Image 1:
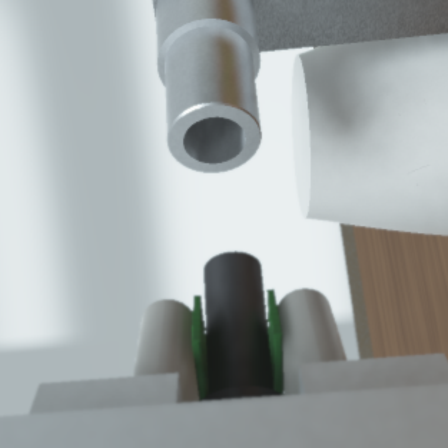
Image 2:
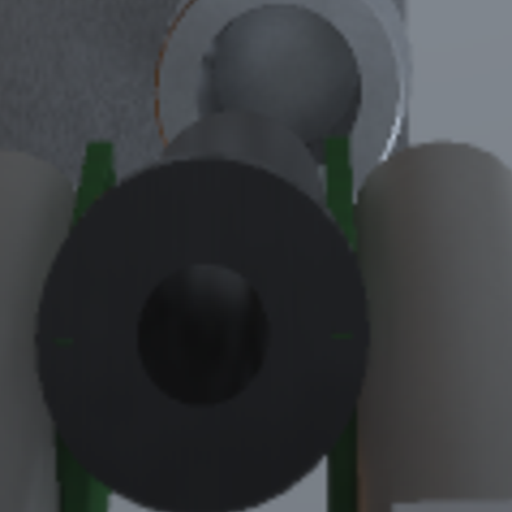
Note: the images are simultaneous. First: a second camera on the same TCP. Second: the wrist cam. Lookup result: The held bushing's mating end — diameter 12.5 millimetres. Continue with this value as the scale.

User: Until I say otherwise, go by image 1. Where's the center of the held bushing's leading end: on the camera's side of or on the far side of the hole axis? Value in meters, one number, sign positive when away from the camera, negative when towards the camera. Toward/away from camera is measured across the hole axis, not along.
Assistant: -0.0044
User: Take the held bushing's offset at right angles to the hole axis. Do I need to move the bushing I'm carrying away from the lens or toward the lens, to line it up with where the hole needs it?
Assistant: I need to move it away from the lens.
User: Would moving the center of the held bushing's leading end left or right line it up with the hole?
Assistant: Left
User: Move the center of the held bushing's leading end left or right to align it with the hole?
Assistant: Left
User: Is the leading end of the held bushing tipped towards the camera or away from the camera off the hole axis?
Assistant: Away
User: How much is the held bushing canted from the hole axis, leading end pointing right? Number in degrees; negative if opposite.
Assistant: 0
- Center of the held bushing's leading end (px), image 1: [232, 269]
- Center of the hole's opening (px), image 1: [214, 141]
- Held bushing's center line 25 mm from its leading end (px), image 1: [240, 374]
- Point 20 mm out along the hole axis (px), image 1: [219, 205]
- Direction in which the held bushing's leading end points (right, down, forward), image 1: [-0.04, -0.87, 0.49]
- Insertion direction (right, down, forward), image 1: [-0.05, -0.89, 0.45]
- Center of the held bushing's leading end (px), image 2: [234, 204]
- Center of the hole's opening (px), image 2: [278, 90]
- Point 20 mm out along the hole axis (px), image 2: [271, 109]
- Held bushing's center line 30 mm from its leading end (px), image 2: [207, 315]
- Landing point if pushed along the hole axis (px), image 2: [258, 140]
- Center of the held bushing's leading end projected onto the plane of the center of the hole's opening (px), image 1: [221, 126]
